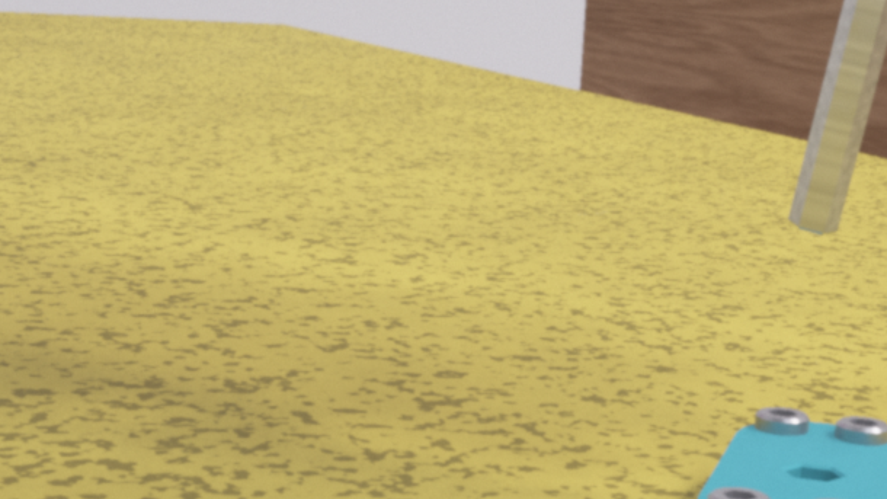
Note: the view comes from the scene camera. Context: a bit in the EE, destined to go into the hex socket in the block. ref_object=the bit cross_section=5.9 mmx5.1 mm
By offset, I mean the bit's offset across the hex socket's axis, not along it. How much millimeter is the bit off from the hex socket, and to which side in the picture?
2.9 mm to the left
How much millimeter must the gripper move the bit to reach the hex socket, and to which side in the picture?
2.9 mm to the right
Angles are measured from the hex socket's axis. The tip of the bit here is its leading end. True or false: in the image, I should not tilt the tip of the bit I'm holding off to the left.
True
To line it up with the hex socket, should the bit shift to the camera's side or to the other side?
the camera's side
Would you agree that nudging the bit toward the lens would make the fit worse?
No
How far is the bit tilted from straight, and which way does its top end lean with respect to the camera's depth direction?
5 degrees, top end toward the camera
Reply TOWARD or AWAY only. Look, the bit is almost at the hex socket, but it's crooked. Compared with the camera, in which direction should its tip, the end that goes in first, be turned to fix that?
TOWARD
